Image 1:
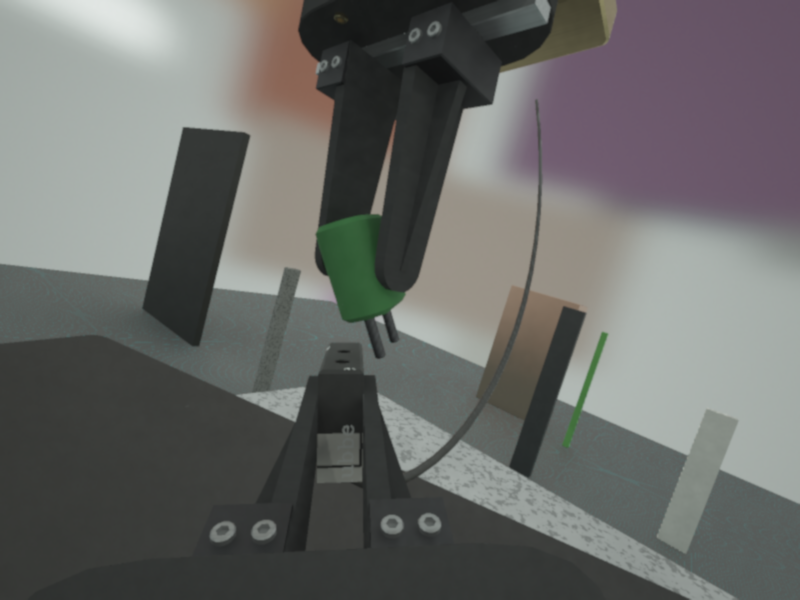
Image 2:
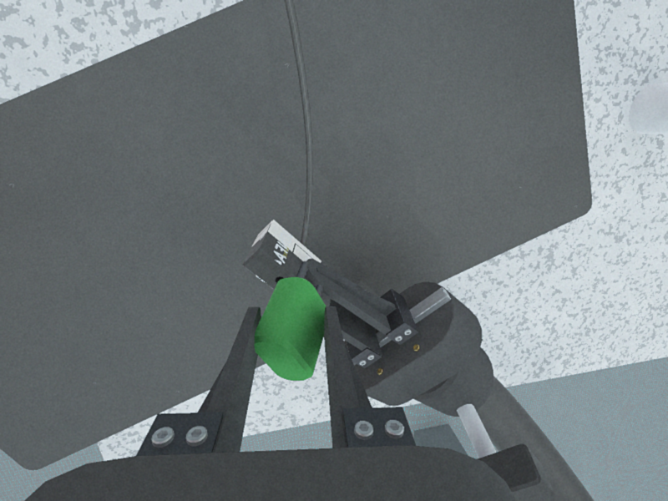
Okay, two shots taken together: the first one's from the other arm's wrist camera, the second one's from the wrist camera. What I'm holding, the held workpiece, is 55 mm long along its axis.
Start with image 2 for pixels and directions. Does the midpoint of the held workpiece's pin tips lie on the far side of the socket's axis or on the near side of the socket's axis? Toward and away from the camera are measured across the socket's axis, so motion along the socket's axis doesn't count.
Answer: near side
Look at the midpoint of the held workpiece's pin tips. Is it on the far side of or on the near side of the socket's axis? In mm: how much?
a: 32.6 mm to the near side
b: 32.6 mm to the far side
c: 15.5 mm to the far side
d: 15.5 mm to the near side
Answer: d
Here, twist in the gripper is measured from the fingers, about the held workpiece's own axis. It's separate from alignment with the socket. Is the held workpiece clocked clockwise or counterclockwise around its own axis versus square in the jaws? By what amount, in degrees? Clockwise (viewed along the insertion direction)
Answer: counterclockwise, 27°
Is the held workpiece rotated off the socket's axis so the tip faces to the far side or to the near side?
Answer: near side
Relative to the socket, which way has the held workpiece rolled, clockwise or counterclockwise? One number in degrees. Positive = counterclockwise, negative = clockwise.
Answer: -24
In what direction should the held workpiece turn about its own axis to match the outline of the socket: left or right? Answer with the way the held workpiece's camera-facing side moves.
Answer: left
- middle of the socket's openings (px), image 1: (343, 356)
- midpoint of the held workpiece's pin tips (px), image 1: (388, 349)
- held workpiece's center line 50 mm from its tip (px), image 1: (353, 232)
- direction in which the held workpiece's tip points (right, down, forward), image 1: [0.28, 0.95, 0.15]
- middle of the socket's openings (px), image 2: (292, 290)
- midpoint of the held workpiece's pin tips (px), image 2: (313, 275)
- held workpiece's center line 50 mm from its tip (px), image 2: (284, 353)
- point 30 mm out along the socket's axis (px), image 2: (284, 324)
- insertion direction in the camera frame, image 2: [0.03, -0.47, 0.88]
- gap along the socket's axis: 3.0 mm
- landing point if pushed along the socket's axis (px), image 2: (313, 272)
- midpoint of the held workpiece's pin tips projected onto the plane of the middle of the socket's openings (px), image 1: (388, 356)
